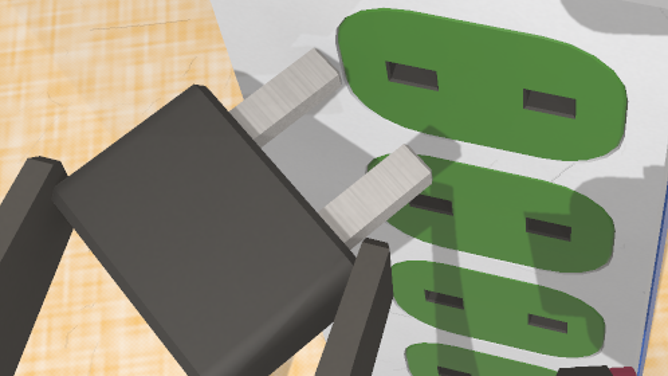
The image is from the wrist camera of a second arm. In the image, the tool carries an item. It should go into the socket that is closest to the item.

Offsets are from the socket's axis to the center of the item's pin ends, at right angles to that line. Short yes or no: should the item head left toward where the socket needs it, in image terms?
No

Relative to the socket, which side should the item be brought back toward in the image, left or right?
Right

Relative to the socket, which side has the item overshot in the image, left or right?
Left

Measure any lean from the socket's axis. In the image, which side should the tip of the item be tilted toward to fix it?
Left

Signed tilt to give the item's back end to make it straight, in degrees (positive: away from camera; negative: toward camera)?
-12°

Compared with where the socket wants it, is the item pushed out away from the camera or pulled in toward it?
Pushed out

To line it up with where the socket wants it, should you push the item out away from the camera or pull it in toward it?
Pull in
